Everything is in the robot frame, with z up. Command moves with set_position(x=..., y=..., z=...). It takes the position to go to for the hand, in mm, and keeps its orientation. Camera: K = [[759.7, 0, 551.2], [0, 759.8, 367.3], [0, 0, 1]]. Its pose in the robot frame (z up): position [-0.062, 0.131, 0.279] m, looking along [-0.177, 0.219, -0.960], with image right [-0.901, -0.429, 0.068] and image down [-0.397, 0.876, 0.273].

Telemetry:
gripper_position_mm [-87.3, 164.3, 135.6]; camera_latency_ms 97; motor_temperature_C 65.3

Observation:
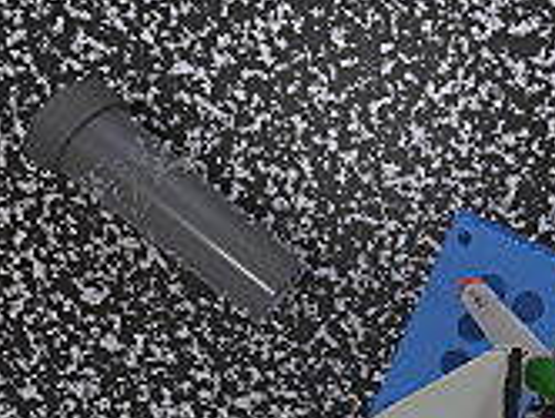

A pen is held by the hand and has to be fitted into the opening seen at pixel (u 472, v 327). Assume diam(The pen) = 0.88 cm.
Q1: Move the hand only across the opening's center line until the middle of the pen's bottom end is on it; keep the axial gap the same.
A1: set_position(x=-93.0, y=176.4, z=135.6)

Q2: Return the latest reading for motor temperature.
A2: 65.3 C

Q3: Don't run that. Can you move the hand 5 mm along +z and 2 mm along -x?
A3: set_position(x=-89.3, y=164.3, z=140.6)
